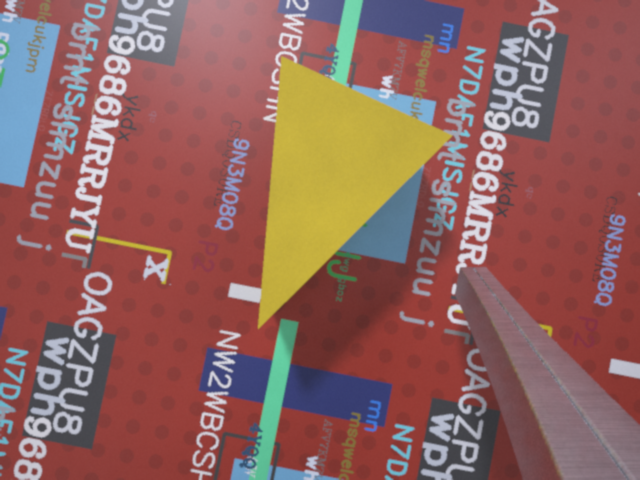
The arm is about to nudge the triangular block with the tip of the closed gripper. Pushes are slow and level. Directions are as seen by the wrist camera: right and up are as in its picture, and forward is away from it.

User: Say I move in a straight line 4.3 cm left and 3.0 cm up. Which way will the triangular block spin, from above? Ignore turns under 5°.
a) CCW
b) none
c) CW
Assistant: b

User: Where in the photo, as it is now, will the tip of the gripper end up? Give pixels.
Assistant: (343, 191)

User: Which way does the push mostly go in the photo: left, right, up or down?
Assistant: left

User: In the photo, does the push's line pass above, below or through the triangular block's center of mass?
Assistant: Through it

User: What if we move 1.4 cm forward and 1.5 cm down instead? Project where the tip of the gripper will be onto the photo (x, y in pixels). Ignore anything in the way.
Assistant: (455, 316)

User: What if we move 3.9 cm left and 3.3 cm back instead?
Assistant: (366, 291)
